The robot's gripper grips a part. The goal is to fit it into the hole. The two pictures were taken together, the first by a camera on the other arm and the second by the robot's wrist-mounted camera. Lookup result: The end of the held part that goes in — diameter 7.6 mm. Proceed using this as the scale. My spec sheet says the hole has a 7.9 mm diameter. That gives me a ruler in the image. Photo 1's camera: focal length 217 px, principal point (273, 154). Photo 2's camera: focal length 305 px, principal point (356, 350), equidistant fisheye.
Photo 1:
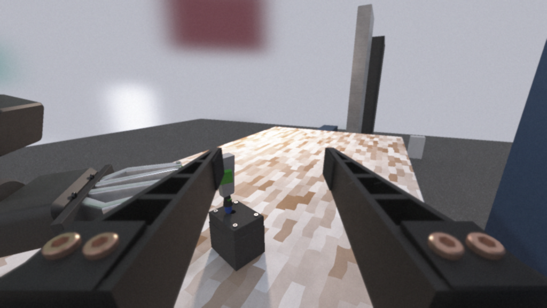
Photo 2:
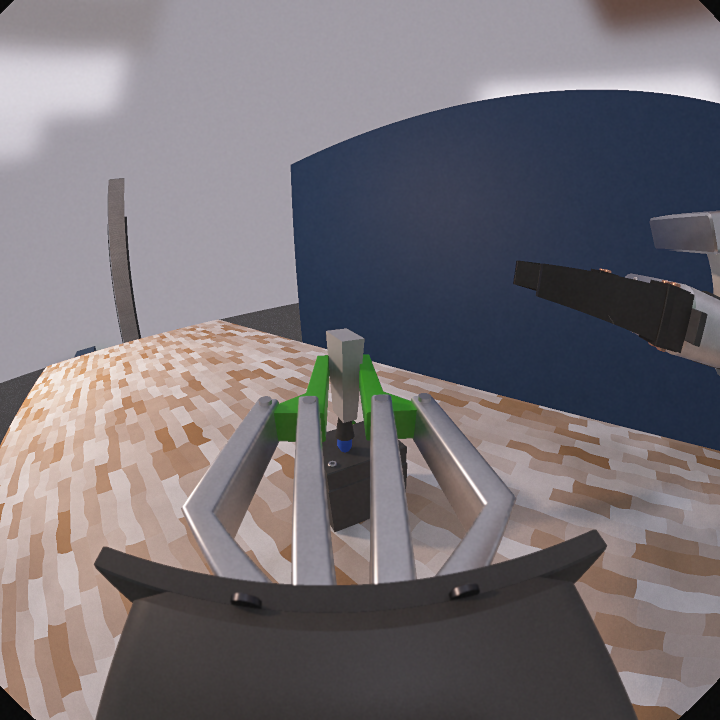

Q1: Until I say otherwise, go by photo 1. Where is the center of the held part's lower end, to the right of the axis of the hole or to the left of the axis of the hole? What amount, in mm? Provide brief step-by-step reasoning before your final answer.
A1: Lower end at (228, 212), hole at (232, 211)
Gap along the axis ≈ 0.3 mm
Pushed straight in, it lands at (228, 212)
Its miss has a component of 3.6 px left
Scale that way ≈ 0.97 px/mm
Offset = 3.6 / 0.97 = 3.7 mm
Answer: left, 3.7 mm
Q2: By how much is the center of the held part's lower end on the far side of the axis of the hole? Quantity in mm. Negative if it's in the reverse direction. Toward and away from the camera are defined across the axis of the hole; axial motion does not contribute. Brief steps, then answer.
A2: Photo 1: lower end at (228, 212), hole at (232, 211)
Photo 2: lower end at (344, 449), hole at (345, 445)
Let g be the gap along the axis, d the offset away from photo 1's camera, and s the offset to the right in photo 1
s ≈ -3.8 mm
In photo 1 it looks 0.1 mm out along the axis: 0.86 g + 0.52 d = 0.1
In photo 2 it looks -0.3 mm across the axis (right is positive): -0.99 d + 0.16 s = -0.3
Solving: g = 0.3 mm, d = -0.3 mm
Answer: -0.3
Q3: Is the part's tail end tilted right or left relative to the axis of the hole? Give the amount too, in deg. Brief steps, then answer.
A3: Lower end at (228, 212)
50 mm back along its center line: (224, 169)
If it were straight, that would be at (225, 167)
The difference has a component of 0.9 px left
At about 1.04 px/mm, that's 0.9 / 1.04 = 0.9 mm
Its tail end leans asin(0.9 / 50) = 1° that way, so its lower end points right
Answer: left, 1°
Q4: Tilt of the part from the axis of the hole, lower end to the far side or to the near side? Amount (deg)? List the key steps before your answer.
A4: If it were straight, the part would be seen about 59° from end-on
It's seen about 55° from end-on
Its tail end leans 59 - 55 = 4° to the near side, so its lower end points to the far side
Answer: far side, 4°
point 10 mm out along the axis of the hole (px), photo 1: (231, 203)
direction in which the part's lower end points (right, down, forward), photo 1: [0.00, 0.94, 0.35]
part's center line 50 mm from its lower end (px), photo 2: (344, 362)
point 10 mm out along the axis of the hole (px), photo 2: (343, 430)
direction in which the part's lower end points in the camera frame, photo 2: [-0.01, 0.95, 0.32]
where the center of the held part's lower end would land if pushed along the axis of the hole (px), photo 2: (344, 450)
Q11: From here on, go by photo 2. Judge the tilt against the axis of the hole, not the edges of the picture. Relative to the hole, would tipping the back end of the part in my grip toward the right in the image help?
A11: No
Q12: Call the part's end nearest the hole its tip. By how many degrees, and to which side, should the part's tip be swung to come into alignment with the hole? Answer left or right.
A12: 3 degrees, right
